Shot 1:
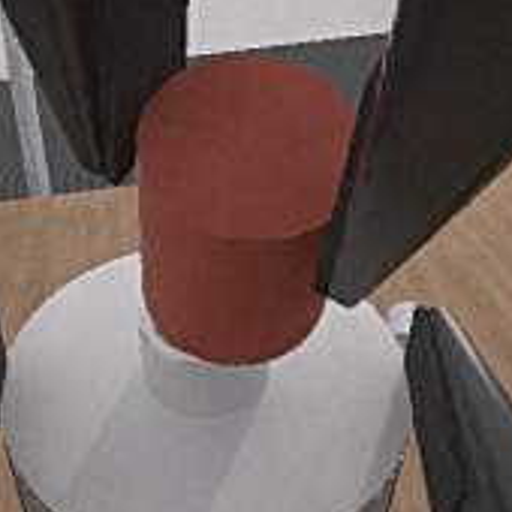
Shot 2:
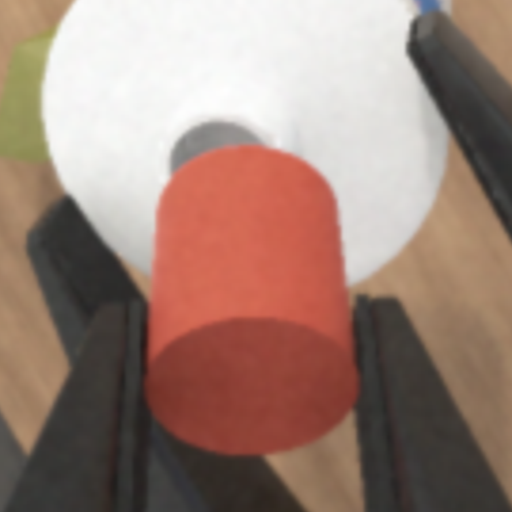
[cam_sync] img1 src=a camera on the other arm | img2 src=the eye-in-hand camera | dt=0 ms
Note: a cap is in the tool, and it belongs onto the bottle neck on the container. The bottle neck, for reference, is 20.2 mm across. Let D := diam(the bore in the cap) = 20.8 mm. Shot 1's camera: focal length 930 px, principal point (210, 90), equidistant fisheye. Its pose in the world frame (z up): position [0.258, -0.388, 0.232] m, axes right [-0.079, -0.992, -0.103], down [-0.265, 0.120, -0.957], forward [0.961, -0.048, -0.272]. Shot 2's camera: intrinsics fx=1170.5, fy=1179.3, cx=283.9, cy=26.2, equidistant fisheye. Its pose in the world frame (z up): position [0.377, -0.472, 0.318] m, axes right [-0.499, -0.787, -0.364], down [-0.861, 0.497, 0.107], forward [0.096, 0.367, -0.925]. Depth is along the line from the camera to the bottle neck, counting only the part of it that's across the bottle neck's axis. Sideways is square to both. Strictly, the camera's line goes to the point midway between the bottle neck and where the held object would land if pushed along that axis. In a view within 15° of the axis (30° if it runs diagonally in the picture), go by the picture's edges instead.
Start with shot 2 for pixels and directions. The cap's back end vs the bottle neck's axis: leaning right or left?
Right
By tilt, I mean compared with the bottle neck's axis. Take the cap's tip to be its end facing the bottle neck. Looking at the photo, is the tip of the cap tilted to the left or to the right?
To the left.
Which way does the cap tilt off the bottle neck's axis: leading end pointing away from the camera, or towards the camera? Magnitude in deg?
Towards, 9 deg
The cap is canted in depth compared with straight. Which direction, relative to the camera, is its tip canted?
Toward the camera
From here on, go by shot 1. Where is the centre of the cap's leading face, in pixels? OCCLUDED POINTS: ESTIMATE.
(234, 283)
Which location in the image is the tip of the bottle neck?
(205, 314)
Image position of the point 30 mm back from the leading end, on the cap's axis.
(251, 152)
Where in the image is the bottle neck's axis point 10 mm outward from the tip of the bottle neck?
(205, 266)
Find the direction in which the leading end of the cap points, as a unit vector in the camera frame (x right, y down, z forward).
[-0.04, 0.66, 0.75]
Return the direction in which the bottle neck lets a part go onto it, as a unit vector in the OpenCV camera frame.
[0.00, 0.84, 0.54]
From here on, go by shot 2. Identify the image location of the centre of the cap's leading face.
(247, 217)
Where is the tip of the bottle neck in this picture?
(222, 171)
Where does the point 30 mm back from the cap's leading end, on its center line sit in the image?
(251, 378)
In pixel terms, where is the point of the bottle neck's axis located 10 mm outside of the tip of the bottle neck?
(208, 202)
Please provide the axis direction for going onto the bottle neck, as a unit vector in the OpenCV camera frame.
[0.14, -0.32, 0.94]
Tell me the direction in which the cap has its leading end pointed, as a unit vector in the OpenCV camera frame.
[-0.04, -0.52, 0.85]
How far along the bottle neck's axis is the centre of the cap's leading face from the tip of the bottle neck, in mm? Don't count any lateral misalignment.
10.8 mm
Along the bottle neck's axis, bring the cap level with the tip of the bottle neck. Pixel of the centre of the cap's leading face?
(259, 183)
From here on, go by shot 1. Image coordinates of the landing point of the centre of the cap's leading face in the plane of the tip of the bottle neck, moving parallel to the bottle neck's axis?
(233, 335)
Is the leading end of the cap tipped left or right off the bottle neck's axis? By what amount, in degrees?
Left, 3 deg
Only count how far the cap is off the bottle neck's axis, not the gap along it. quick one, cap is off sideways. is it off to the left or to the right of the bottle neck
to the right
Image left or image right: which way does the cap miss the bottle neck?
Image right
